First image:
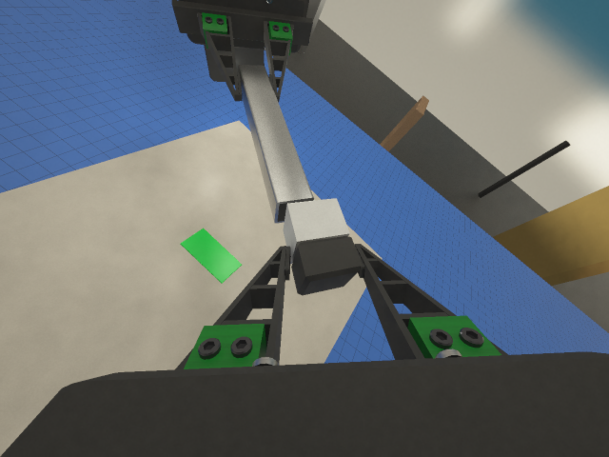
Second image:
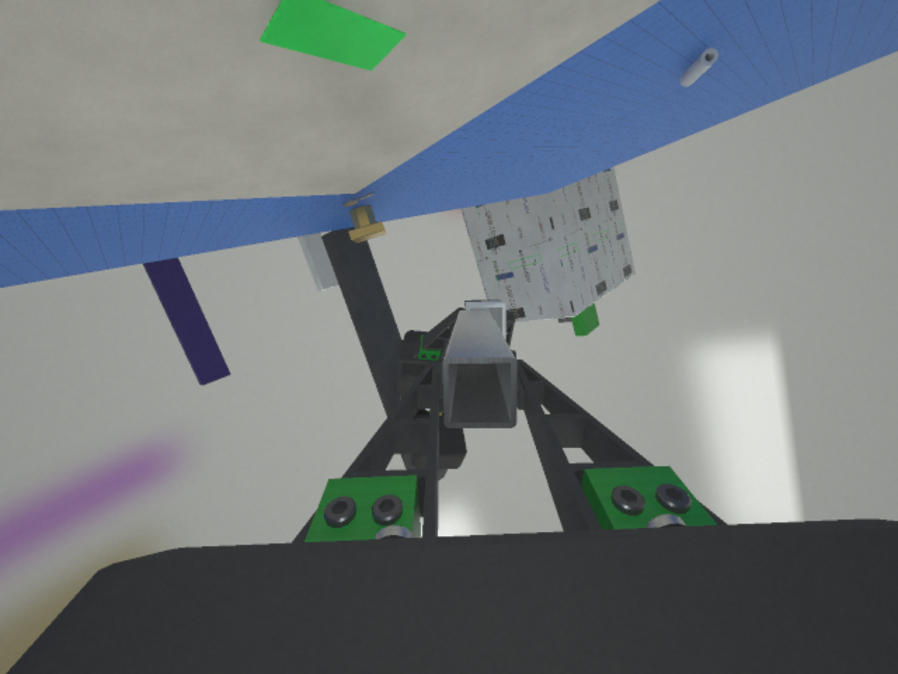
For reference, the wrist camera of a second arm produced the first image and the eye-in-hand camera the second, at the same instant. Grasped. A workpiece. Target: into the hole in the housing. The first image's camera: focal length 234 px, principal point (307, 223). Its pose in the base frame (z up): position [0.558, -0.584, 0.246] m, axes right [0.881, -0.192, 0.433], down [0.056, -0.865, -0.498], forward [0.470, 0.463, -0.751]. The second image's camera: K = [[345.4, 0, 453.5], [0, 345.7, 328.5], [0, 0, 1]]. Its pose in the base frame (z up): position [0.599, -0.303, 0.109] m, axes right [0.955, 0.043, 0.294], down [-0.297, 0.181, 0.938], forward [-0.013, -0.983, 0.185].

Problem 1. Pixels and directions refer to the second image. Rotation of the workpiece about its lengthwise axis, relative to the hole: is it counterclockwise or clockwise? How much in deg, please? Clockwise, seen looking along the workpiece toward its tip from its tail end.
0 degrees
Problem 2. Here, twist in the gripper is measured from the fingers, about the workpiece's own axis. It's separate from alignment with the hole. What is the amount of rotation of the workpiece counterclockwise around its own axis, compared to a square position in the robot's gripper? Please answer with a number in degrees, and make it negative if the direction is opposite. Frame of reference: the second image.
0
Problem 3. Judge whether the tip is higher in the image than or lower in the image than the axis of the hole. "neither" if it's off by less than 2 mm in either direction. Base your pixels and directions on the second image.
neither
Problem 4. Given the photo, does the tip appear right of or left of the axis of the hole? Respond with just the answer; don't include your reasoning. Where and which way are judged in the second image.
Left
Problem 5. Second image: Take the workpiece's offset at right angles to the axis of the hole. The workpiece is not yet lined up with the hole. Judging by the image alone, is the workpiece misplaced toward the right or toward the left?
Toward the left
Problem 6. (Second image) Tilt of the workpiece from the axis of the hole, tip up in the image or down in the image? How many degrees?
0 degrees
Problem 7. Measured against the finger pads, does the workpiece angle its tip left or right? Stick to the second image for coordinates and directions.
Right
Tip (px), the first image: (293, 211)
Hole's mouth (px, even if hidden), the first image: (308, 214)
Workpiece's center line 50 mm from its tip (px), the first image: (273, 146)
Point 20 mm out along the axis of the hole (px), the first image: (299, 186)
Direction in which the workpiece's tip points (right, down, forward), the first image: [0.28, 0.84, -0.46]
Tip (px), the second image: (474, 325)
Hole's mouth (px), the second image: (486, 323)
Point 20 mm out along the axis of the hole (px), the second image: (489, 328)
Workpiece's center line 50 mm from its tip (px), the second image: (475, 340)
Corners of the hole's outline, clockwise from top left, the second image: (470, 308), (502, 307), (502, 339), (470, 339)
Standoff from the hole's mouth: 2.8 mm
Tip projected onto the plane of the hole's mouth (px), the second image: (474, 325)
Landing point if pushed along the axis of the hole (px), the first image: (294, 215)
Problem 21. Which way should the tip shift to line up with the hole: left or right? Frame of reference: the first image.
Right
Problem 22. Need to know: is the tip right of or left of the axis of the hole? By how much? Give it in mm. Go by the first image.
Left, 7.0 mm
